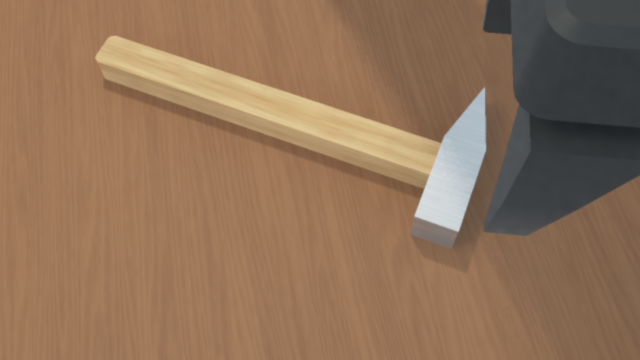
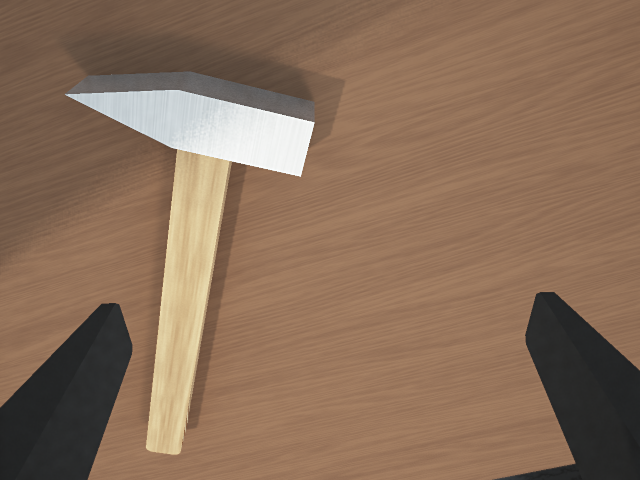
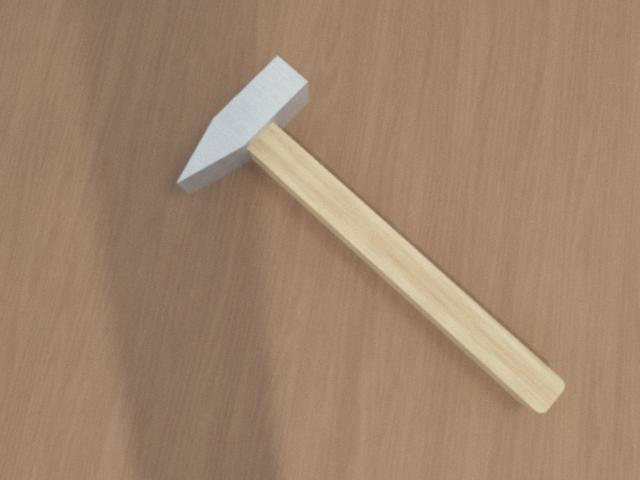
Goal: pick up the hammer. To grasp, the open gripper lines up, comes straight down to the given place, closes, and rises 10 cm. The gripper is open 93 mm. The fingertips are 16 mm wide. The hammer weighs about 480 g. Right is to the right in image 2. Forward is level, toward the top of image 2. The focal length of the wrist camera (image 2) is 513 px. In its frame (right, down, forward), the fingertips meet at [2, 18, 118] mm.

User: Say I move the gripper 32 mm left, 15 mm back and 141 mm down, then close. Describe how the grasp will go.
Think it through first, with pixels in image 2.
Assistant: Open fingertips: [155, 141] and [351, 136]
Their height above the table: 3 mm
Way in: clear.
The fingers overlap it by 23 mm from their tips.
Width at the pads: 63 mm
Once gripped, the pads press on it about 15° from head-on.
Weight: about 480 g
Center of mass: [212, 151], 12 mm horizontally from the middle of where it's gripped
The pads can hold that.
Answer: It's held firmly, and lifts cleanly.
